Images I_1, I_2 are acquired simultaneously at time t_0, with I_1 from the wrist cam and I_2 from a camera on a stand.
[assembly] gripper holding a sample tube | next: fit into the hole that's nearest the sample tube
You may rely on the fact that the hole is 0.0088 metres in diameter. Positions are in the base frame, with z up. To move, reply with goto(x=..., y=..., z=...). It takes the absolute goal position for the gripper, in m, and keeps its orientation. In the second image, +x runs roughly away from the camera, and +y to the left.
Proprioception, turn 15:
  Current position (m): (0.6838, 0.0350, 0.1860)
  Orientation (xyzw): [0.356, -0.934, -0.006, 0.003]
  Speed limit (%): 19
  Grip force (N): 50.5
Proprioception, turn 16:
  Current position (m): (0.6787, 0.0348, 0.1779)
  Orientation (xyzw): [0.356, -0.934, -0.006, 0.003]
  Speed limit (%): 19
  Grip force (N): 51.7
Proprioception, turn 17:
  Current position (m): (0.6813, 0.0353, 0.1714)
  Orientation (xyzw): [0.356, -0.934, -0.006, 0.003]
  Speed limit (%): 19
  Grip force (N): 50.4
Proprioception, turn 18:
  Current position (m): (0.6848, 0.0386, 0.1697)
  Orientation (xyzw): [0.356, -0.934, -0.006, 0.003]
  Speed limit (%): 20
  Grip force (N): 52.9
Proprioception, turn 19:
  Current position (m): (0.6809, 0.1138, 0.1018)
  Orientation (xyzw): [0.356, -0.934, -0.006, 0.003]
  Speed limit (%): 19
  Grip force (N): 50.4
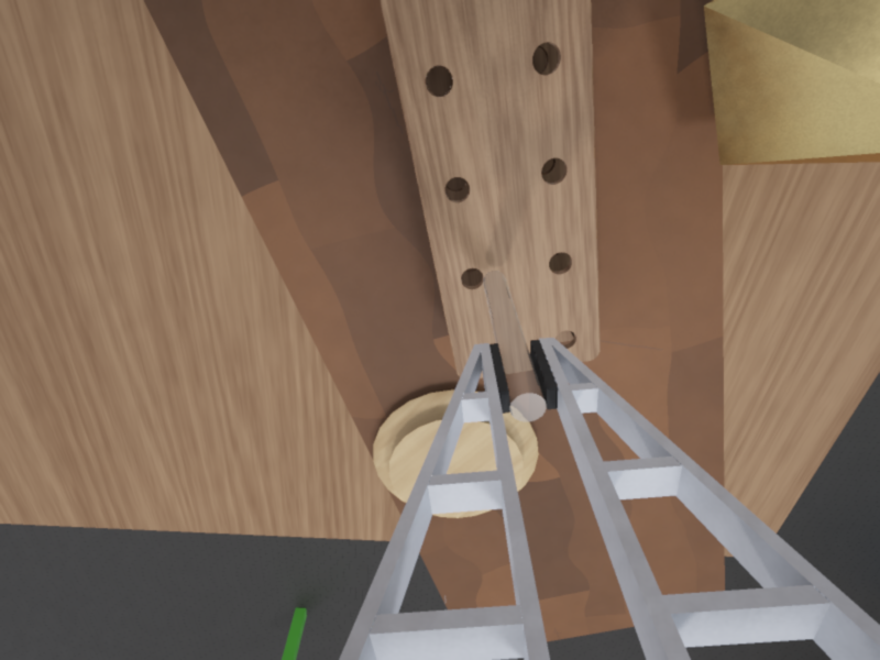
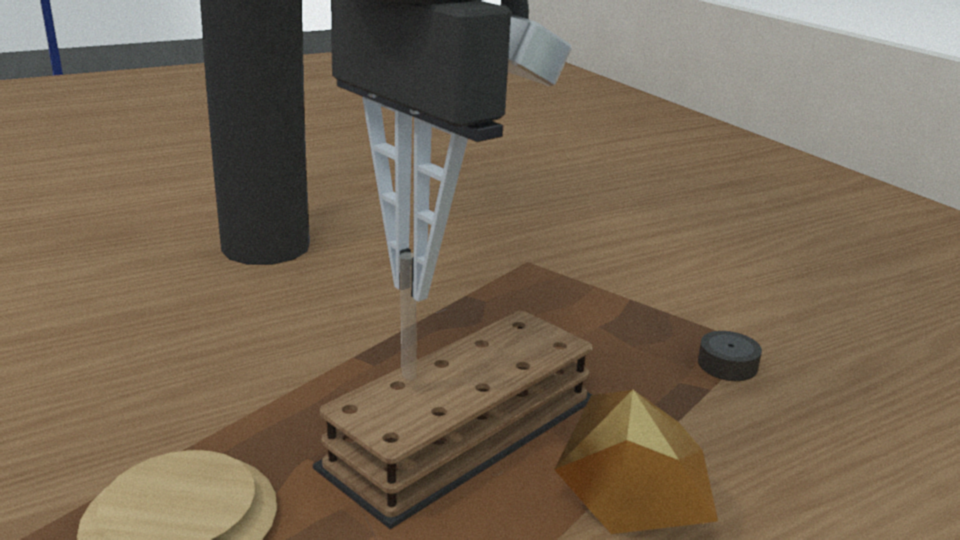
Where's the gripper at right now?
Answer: (0.6809, 0.1138, 0.1018)

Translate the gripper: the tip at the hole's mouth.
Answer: goto(x=0.6848, y=0.1207, z=0.0947)

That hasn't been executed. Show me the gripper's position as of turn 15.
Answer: (0.6838, 0.0350, 0.1860)
